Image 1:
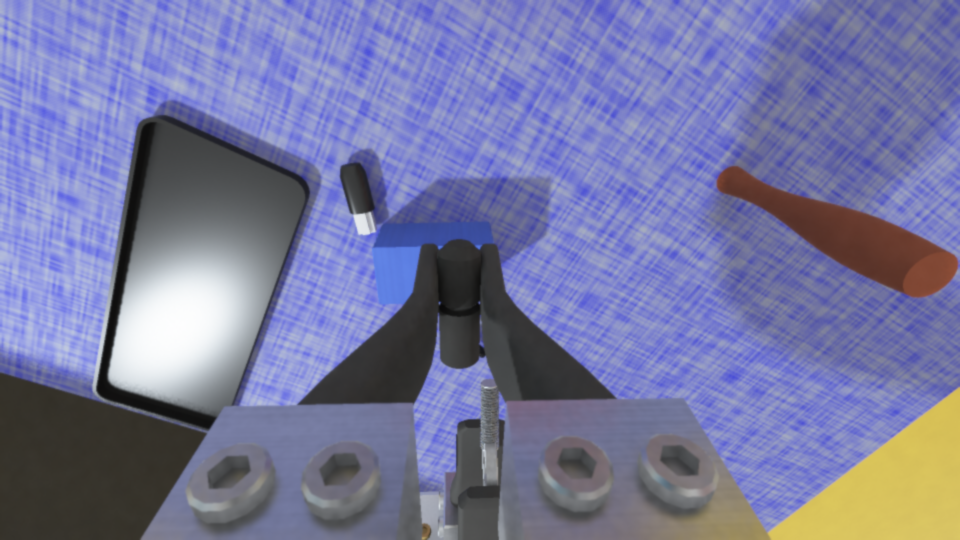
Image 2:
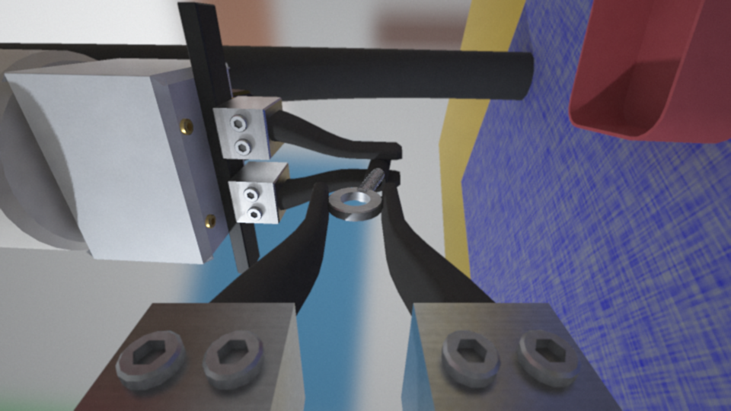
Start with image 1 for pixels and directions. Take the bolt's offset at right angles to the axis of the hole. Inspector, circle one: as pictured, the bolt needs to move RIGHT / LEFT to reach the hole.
Left

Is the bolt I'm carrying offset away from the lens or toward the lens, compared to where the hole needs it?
It's offset away from the lens.

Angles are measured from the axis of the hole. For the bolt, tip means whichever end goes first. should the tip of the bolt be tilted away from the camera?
no

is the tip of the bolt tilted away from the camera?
yes
